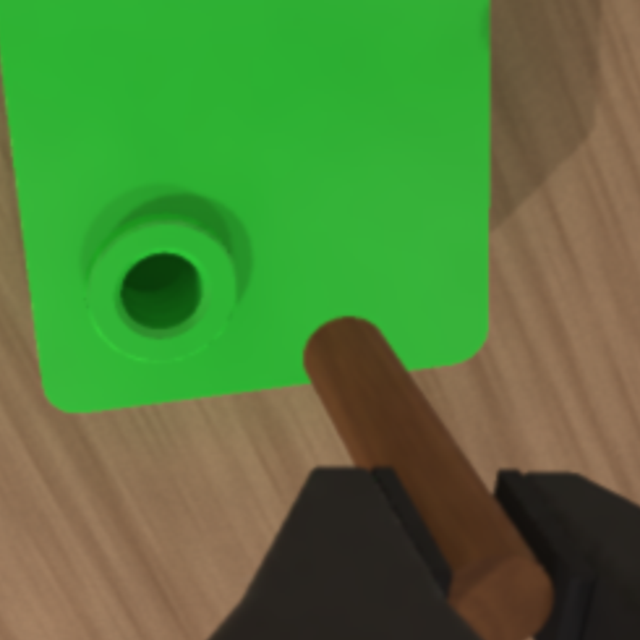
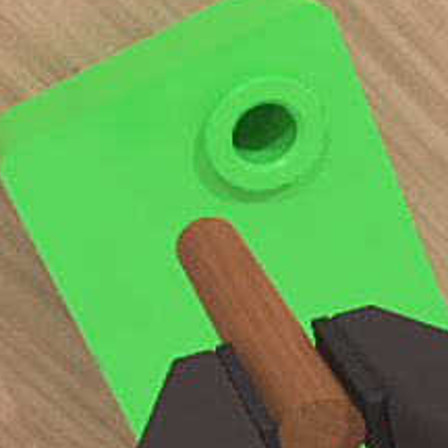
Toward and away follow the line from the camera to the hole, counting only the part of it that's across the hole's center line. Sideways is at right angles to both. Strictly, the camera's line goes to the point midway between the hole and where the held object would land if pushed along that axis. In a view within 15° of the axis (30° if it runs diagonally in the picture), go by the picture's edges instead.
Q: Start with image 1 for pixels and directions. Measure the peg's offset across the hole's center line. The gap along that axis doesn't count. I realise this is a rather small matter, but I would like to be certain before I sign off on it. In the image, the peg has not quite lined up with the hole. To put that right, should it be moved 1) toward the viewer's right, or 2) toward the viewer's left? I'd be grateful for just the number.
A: 2

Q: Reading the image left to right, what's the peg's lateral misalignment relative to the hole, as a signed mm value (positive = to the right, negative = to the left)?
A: +14 mm

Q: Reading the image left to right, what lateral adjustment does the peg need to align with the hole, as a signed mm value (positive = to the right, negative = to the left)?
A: -14 mm
